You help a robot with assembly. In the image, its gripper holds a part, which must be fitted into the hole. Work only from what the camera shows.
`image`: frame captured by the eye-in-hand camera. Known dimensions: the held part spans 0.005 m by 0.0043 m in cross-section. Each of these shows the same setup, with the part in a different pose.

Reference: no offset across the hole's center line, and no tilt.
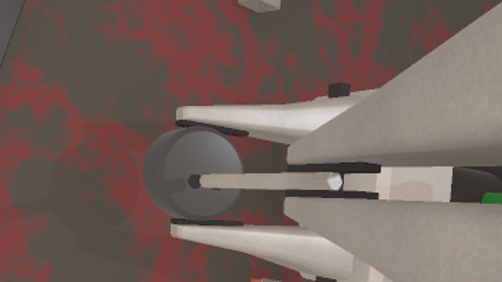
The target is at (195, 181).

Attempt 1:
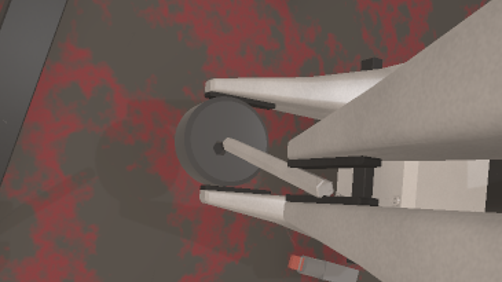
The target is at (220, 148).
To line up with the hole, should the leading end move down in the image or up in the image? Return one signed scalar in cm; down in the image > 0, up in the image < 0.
0.1

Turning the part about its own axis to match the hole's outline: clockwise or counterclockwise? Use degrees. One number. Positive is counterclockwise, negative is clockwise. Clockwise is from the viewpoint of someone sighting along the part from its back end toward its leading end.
8

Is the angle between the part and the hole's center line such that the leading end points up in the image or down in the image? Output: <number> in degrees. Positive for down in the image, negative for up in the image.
-12

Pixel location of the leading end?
(229, 144)

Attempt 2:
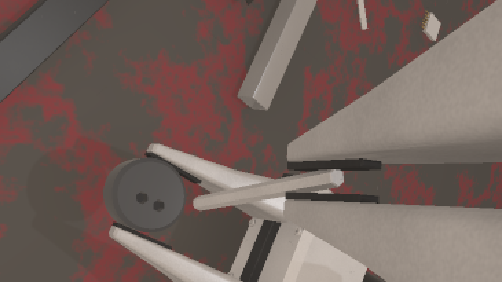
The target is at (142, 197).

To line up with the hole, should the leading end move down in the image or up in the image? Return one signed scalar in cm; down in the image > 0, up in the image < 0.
-0.1

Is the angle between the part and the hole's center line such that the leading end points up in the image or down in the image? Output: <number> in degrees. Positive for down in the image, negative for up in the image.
7

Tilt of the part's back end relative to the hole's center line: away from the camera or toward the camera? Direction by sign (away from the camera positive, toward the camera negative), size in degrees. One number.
3

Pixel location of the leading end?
(198, 203)

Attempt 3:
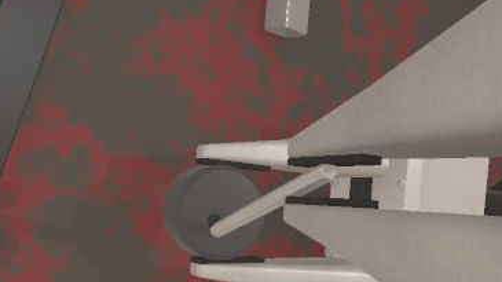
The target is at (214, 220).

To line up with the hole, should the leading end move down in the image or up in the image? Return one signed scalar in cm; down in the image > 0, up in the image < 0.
-0.3

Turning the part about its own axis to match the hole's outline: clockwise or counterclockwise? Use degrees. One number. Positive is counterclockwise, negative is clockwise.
16

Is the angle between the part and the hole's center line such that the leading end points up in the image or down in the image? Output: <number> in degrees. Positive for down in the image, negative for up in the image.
16

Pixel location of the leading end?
(216, 230)
